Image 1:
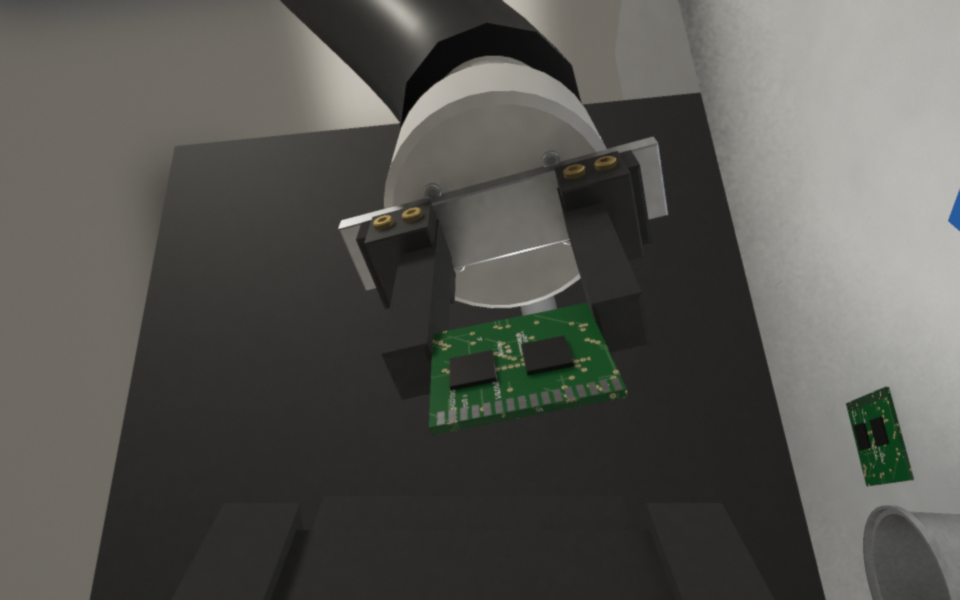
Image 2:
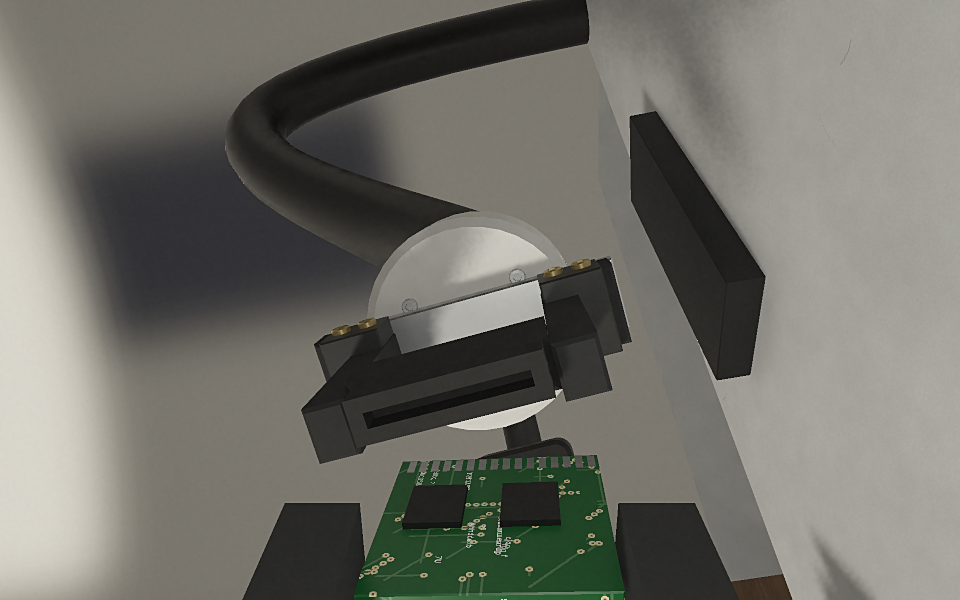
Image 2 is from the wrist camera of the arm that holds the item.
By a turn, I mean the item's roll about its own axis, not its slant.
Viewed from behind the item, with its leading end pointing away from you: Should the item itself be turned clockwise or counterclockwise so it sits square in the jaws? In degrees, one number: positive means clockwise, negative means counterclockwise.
4
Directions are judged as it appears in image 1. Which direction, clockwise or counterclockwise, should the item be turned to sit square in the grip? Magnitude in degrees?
Counterclockwise, 4 deg
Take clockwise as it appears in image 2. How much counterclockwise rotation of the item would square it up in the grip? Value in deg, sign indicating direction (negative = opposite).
-4
